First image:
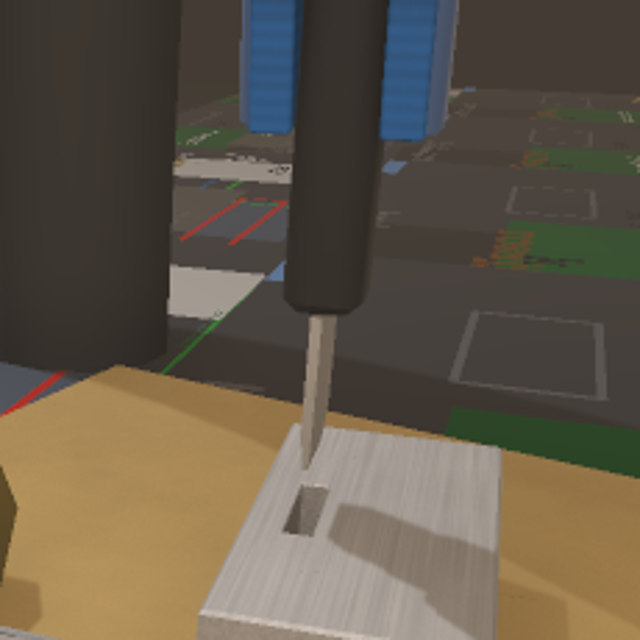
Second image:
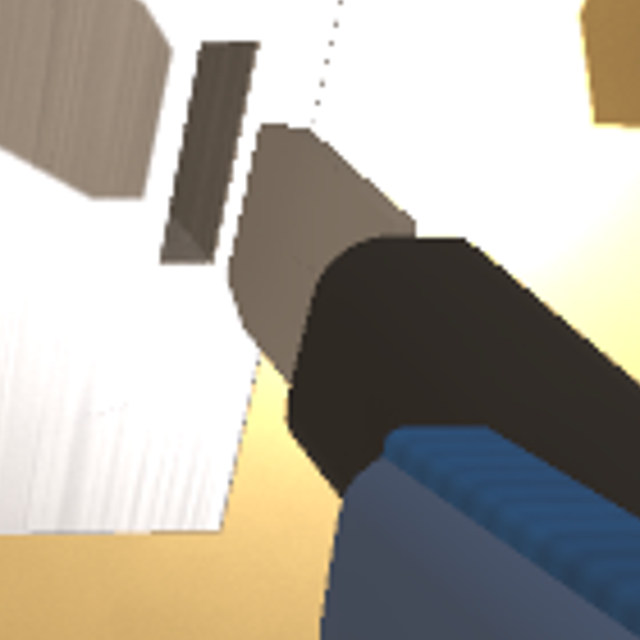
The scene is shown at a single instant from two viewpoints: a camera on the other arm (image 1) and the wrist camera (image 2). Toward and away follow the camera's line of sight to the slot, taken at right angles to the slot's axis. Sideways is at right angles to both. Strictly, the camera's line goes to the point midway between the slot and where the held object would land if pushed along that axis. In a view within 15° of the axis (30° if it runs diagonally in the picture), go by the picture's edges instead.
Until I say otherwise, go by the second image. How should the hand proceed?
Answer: It's lined up and straight, so slide it straight in.

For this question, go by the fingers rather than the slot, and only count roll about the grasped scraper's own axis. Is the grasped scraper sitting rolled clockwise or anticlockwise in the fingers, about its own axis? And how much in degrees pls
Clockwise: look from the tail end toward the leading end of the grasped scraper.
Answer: 0.0 deg
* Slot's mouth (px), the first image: (307, 508)
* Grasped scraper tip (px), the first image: (312, 454)
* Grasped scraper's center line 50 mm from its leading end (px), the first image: (334, 203)
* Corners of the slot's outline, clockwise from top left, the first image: (302, 483), (330, 487), (312, 536), (282, 531)
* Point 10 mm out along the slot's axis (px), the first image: (311, 463)
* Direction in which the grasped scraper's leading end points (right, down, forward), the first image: [-0.02, 0.92, 0.40]
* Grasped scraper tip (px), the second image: (246, 201)
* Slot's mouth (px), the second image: (207, 157)
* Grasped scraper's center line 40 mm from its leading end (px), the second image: (421, 385)
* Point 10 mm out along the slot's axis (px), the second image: (240, 192)
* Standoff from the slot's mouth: 1.18 cm
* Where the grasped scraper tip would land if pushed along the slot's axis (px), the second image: (207, 158)
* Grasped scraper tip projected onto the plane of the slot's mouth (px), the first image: (307, 508)
